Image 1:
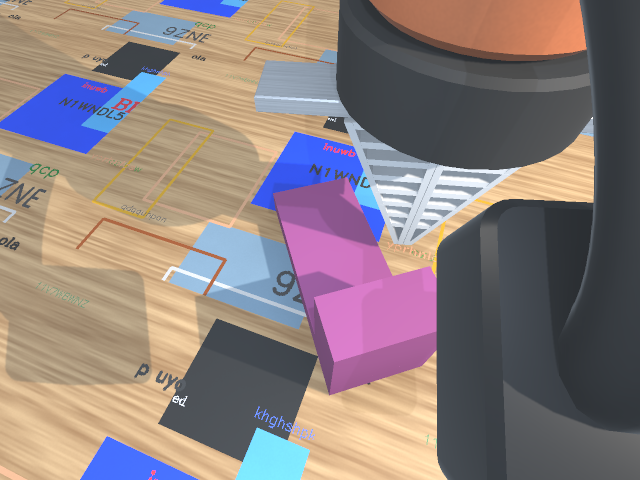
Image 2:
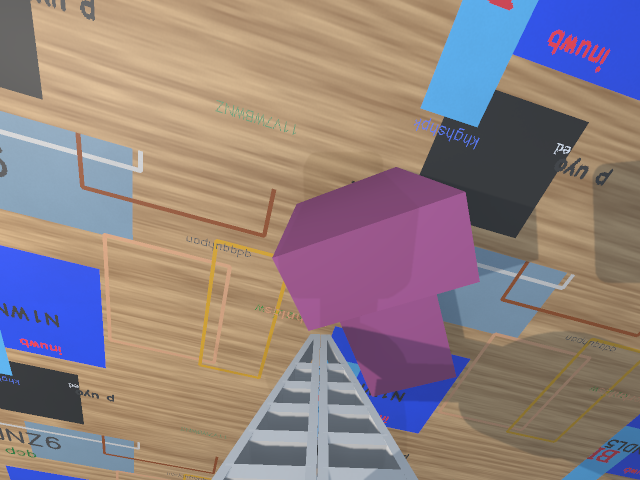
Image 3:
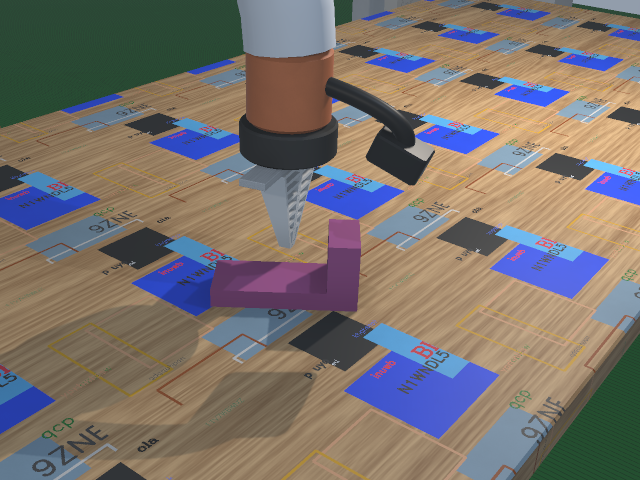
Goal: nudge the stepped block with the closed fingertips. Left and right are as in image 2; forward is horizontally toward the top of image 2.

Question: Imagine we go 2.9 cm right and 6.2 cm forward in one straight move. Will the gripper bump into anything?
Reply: Yes
